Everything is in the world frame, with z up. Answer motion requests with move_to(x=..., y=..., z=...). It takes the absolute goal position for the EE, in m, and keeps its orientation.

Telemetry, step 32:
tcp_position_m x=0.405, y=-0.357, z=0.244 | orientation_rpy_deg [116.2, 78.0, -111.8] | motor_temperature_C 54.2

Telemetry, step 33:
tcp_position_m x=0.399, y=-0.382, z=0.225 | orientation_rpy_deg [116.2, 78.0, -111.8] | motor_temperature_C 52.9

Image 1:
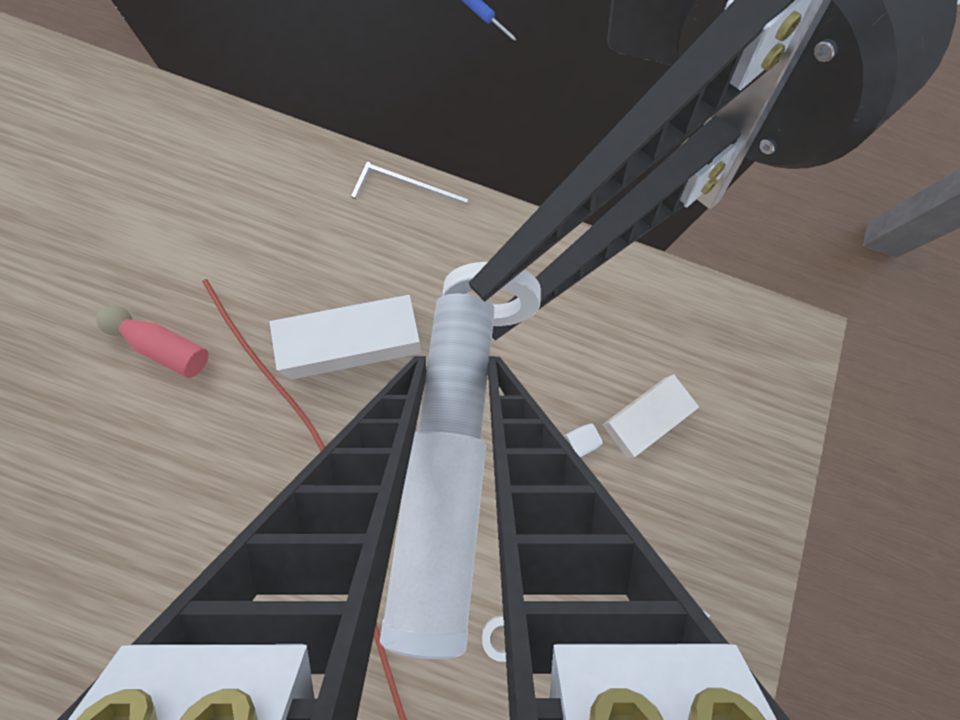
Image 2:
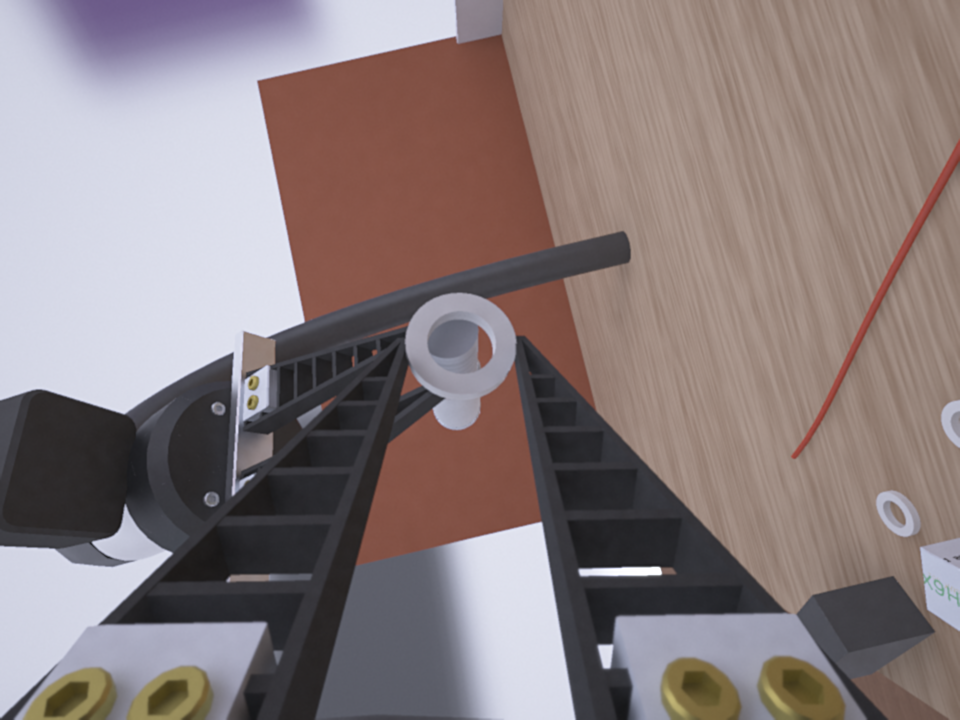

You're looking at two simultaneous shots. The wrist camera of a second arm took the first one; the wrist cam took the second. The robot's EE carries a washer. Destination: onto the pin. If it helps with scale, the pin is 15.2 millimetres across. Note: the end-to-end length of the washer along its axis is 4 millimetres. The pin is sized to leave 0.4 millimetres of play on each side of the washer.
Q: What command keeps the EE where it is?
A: move_to(x=0.399, y=-0.382, z=0.225)
